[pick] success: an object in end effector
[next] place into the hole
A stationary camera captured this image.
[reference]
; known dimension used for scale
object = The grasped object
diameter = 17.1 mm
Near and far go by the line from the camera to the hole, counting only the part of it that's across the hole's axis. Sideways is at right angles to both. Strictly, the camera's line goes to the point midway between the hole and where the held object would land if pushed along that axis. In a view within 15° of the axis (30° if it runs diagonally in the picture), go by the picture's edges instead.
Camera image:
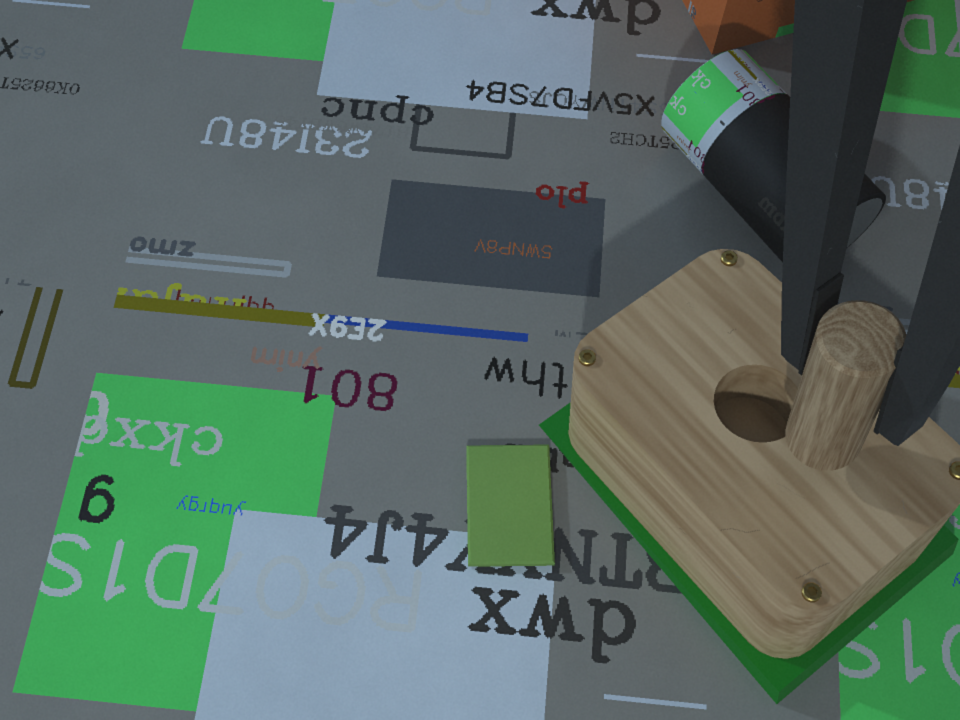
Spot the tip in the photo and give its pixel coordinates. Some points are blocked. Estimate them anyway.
[823, 437]

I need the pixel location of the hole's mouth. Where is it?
[758, 402]

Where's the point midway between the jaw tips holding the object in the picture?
[848, 394]

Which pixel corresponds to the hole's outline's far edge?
[773, 368]

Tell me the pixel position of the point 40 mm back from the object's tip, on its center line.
[854, 356]

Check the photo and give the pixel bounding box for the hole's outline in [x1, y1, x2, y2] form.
[713, 364, 802, 442]

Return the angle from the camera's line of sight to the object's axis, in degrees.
26°

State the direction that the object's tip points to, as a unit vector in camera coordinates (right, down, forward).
[0.10, 0.45, 0.89]

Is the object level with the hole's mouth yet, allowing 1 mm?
no

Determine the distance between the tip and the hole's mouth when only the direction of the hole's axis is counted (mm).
9 mm

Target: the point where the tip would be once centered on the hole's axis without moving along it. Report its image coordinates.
[764, 385]

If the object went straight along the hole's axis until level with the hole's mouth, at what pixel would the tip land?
[815, 454]

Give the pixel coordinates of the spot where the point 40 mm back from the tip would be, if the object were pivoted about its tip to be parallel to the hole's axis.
[866, 347]

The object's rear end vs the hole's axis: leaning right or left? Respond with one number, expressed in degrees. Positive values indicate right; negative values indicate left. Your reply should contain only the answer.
-2

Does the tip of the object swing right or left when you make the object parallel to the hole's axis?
left

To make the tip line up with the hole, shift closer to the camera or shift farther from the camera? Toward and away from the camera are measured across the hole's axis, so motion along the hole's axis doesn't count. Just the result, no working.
farther

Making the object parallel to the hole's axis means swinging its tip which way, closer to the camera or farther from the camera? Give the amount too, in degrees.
closer, 4°

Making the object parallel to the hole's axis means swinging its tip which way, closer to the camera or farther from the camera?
closer

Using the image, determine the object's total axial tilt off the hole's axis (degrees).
5°
